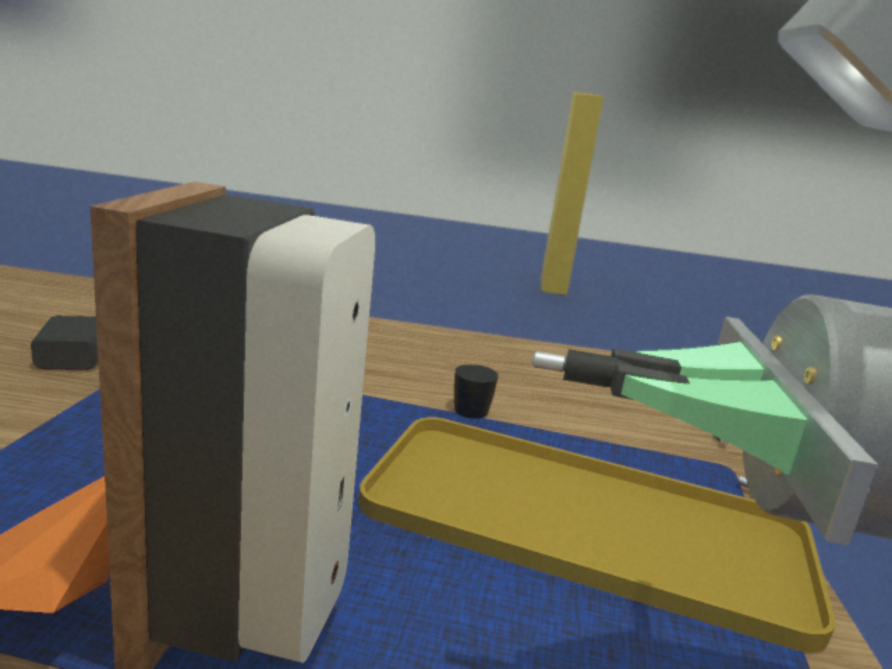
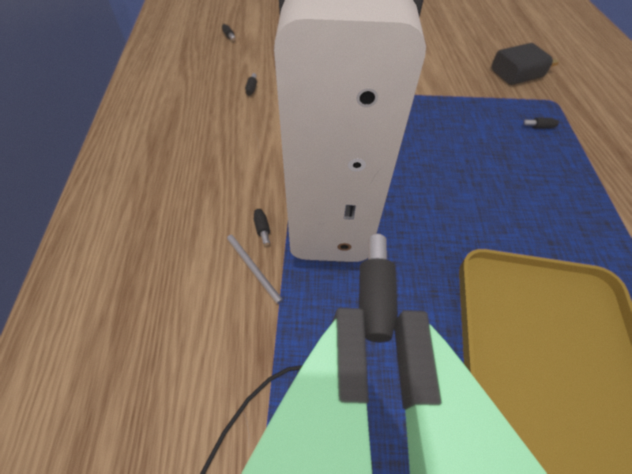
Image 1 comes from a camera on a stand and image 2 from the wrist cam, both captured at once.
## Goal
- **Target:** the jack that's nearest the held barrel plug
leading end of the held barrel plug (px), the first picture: [533, 358]
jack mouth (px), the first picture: [355, 311]
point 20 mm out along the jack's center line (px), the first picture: [412, 321]
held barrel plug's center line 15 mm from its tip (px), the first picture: [577, 366]
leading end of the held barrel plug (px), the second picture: [377, 237]
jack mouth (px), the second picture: [367, 97]
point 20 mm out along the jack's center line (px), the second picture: [369, 131]
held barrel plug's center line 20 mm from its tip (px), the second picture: [377, 295]
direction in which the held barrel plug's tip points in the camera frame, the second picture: [0.09, -0.81, 0.58]
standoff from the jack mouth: 62.2 mm
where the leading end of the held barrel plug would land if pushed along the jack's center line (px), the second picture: [369, 111]
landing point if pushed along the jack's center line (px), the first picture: [355, 326]
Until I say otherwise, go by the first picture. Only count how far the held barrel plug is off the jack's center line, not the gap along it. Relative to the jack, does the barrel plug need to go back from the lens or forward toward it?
Forward toward the lens, 3.7 mm.
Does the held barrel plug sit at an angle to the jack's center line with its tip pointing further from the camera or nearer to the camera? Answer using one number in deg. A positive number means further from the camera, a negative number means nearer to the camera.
3
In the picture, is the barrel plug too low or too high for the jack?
It's too low in the picture.
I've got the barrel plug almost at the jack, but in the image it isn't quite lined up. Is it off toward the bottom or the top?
bottom
